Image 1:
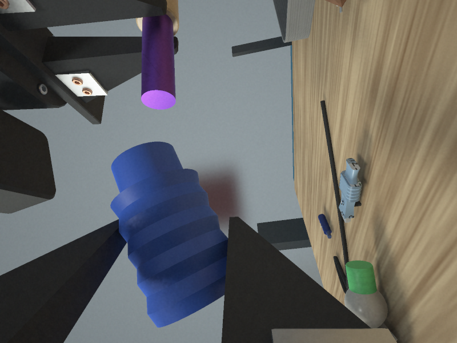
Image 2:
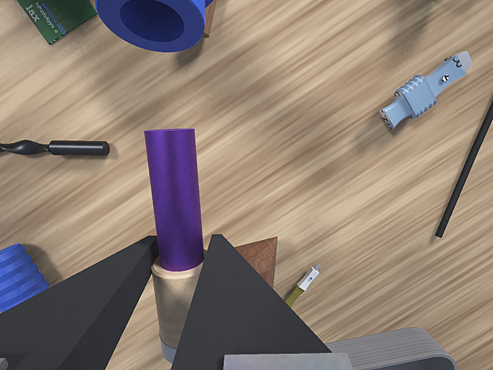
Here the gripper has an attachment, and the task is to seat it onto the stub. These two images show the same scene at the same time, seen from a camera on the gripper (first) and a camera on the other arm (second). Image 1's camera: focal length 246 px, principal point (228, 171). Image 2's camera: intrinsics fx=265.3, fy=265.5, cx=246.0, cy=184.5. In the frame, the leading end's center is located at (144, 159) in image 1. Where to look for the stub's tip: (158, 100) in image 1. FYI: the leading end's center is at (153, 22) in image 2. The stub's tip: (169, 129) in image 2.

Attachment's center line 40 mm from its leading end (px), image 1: (191, 273)

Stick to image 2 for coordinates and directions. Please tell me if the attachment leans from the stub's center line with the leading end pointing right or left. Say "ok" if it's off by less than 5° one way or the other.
Left

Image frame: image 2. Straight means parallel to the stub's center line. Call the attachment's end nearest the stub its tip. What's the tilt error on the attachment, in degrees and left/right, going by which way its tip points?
7° left

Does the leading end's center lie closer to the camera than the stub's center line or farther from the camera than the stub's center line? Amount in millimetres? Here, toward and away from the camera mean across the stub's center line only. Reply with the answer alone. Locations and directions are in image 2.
Closer, 5 mm

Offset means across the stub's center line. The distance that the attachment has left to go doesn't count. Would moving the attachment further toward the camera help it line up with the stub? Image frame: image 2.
No

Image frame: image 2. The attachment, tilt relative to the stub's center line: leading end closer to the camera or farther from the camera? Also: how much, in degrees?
Closer, 20°

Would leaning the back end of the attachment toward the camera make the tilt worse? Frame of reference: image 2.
No
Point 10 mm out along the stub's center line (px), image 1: (159, 125)
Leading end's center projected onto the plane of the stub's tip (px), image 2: (164, 130)
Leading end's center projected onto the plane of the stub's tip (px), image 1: (144, 102)
